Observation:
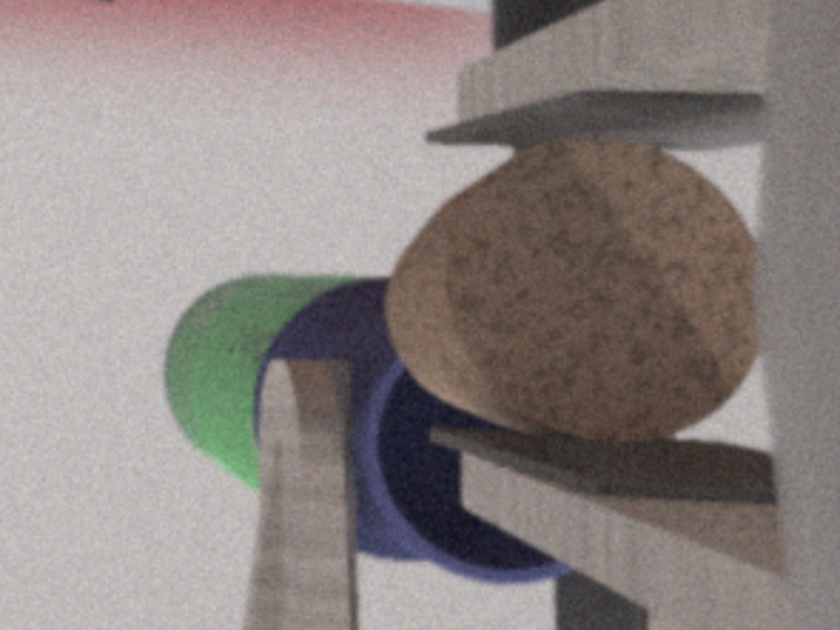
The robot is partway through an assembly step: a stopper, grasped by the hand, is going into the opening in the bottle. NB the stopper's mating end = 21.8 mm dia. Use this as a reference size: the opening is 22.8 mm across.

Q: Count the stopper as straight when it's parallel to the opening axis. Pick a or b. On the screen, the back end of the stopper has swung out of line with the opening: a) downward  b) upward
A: b
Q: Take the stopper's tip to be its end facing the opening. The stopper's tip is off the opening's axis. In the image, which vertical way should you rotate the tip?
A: Up
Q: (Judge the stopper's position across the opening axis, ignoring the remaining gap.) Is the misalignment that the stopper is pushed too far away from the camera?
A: No
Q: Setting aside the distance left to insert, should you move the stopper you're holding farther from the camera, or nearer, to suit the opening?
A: Farther
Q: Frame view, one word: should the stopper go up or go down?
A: down
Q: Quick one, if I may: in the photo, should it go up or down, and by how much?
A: Down, 12.2 mm
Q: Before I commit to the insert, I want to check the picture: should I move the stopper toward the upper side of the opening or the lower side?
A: Move it toward the lower side in the picture.
